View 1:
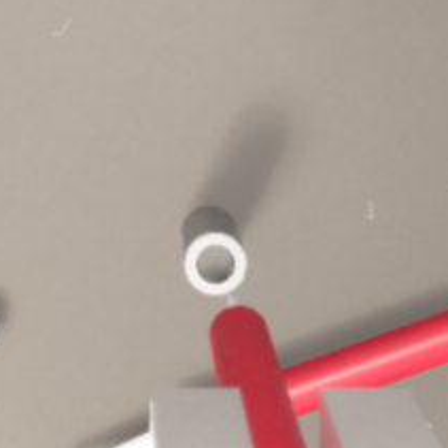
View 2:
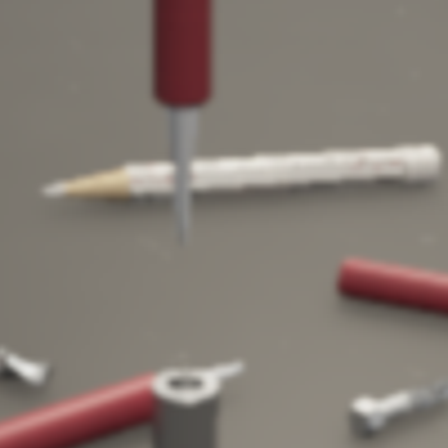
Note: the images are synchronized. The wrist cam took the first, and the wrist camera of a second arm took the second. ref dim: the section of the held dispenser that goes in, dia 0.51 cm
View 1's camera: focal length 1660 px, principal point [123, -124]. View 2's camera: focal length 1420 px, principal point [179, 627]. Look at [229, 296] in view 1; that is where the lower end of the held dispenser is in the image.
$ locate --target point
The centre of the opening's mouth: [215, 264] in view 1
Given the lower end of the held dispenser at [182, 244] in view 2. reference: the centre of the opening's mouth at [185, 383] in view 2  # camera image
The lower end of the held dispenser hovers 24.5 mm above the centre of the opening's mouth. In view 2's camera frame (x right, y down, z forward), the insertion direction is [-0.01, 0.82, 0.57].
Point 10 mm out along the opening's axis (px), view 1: [218, 277]
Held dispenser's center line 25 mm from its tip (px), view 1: [239, 339]
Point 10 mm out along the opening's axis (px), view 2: [186, 328]
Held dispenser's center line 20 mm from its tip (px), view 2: [182, 115]
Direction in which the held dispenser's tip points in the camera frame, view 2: [0.00, 0.82, 0.57]
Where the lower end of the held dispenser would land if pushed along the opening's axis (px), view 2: [180, 385]
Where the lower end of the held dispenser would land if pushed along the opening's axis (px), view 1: [221, 262]
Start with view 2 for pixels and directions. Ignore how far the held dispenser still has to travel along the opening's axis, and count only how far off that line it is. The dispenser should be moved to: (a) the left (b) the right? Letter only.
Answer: b
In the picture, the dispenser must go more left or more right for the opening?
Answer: More right
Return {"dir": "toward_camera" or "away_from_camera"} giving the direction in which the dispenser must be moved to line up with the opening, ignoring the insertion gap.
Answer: {"dir": "away_from_camera"}
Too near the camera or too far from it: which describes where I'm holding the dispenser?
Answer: Too near the camera.
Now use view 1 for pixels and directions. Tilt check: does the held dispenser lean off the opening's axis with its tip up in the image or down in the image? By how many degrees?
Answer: 0.2° up
